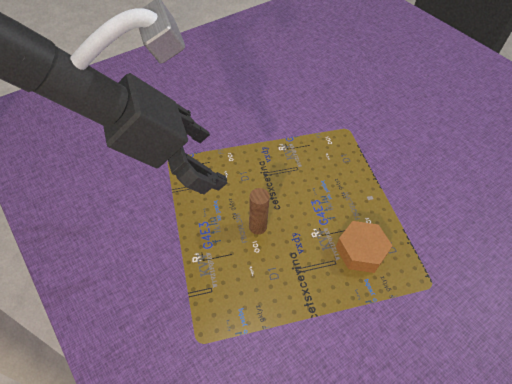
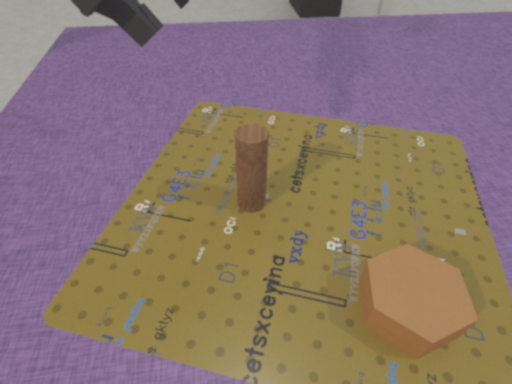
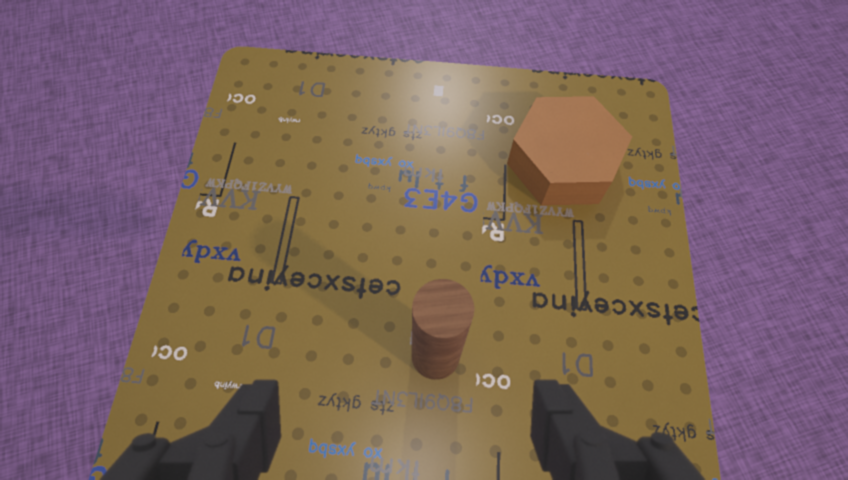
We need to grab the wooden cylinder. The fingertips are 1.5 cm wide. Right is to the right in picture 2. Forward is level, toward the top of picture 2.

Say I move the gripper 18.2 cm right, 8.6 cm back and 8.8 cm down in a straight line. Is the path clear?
Yes
